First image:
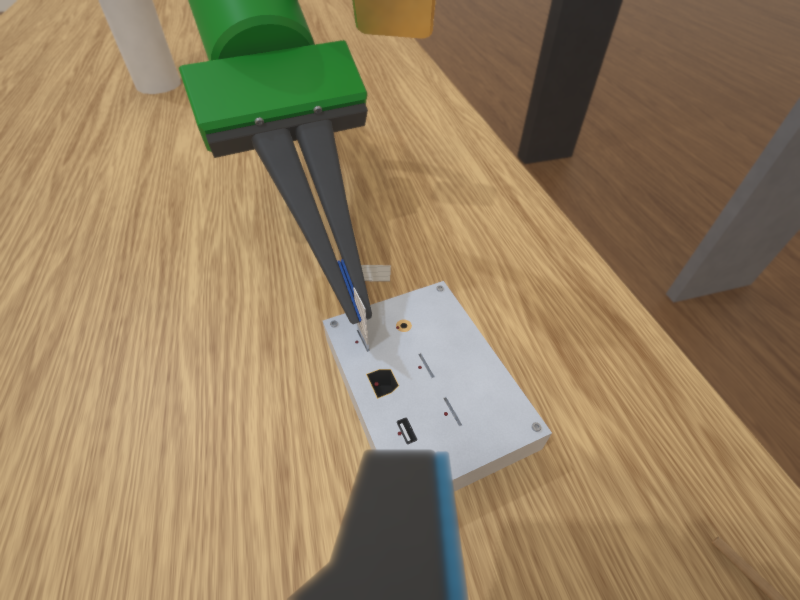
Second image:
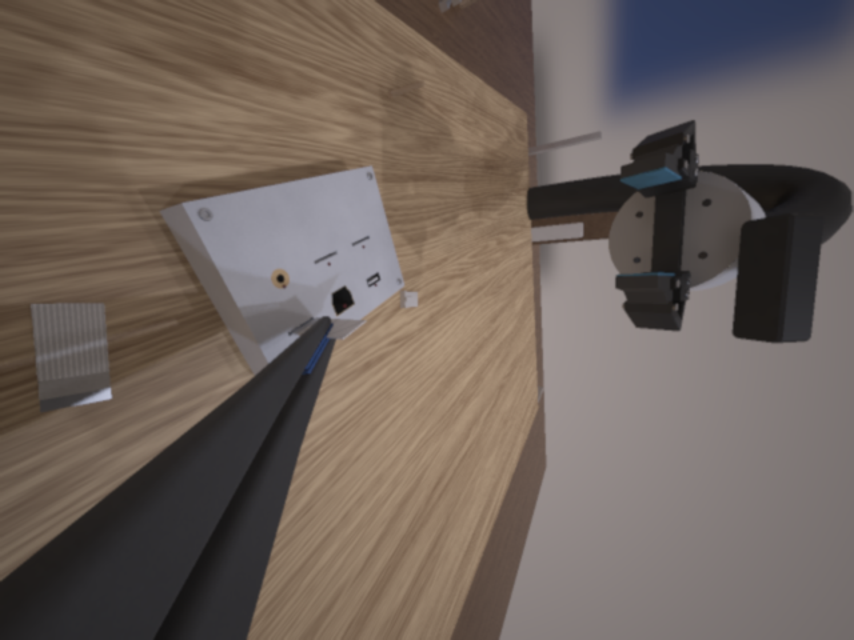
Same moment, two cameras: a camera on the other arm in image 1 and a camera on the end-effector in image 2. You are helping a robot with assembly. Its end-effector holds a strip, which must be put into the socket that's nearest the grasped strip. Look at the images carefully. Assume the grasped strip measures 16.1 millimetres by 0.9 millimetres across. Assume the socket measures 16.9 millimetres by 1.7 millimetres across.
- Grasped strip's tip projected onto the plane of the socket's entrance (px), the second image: (302, 325)
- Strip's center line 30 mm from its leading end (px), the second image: (347, 329)
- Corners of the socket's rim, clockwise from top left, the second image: (288, 333), (313, 316), (315, 319), (289, 336)

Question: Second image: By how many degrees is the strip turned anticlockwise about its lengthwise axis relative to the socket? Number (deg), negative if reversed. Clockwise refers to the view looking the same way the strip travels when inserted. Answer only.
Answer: 0.0
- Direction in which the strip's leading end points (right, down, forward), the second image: [-0.85, -0.04, 0.52]
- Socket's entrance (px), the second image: (302, 326)
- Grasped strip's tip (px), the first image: (363, 338)
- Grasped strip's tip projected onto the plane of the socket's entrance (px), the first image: (363, 340)

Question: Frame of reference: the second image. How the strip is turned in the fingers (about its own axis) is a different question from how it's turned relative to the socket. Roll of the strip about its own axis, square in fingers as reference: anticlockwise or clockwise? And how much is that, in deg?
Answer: 0.0 deg
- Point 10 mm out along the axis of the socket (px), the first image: (362, 329)
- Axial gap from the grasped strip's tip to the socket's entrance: 1.9 mm

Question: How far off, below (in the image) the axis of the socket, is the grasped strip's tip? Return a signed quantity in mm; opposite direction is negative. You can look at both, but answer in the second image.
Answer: -0.1
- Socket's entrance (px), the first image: (363, 339)
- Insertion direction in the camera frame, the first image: [0.00, 0.66, 0.75]
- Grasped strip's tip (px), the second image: (305, 325)
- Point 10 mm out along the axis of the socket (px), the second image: (315, 327)
